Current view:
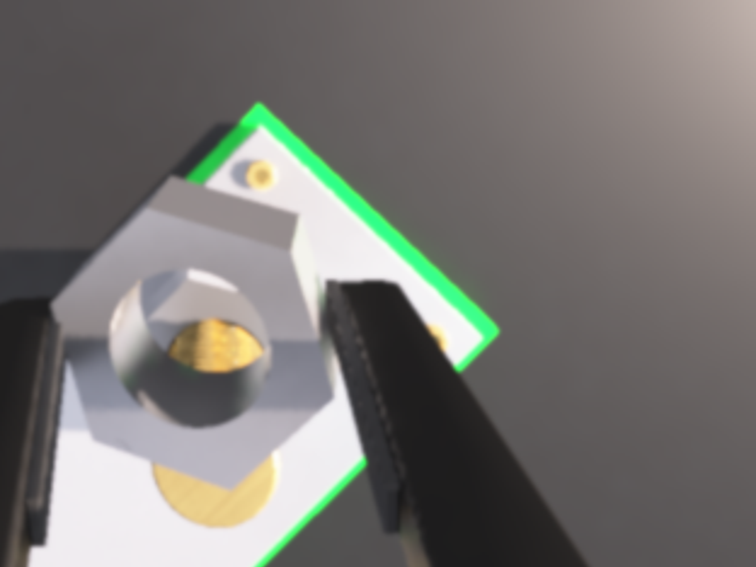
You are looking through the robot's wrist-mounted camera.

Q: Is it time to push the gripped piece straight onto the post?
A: Not yet. Tilt the gripped piece's rear end 8° right and 5° toward the camera, pivoting on its leading end. Shift the gripped piece 1 mm right and 22 mm away from the camera. Then slide it straight on.
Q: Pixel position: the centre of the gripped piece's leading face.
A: [209, 300]
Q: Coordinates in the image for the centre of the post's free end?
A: [214, 465]
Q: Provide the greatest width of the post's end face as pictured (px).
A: 125 px
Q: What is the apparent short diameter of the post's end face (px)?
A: 117 px
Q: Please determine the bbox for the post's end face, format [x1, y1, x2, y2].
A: [154, 405, 275, 526]
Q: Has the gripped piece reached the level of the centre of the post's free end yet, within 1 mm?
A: No
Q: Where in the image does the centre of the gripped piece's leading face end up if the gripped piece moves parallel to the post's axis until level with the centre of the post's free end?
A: [209, 283]
